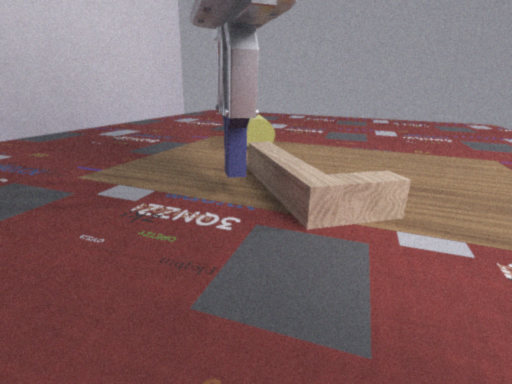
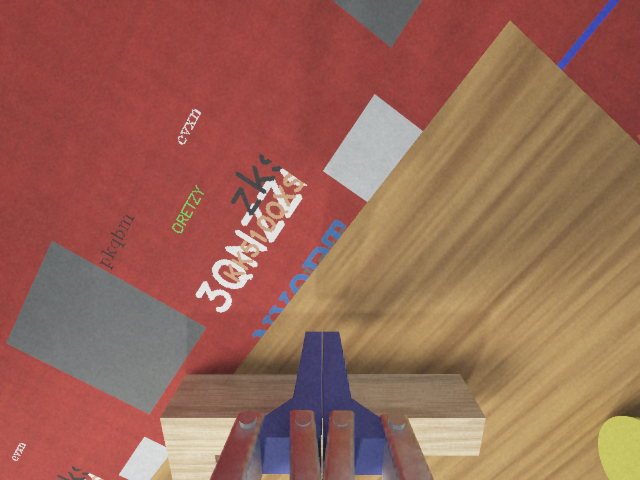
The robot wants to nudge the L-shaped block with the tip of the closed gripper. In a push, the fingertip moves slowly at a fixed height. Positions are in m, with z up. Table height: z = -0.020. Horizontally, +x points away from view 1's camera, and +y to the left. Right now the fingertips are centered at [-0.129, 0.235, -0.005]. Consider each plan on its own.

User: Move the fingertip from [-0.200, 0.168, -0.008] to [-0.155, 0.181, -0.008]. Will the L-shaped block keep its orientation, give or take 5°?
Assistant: Yes

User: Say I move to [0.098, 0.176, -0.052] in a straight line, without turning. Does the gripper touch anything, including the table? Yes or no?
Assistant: Yes

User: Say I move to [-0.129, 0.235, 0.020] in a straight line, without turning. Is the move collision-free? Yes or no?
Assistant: Yes

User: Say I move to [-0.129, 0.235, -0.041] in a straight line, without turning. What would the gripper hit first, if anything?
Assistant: The table

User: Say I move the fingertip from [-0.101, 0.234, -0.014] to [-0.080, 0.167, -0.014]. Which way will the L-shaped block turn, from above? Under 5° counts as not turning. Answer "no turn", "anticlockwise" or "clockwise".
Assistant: clockwise

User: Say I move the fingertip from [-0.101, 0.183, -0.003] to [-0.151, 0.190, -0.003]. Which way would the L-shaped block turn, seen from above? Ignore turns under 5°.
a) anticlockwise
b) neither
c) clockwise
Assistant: b
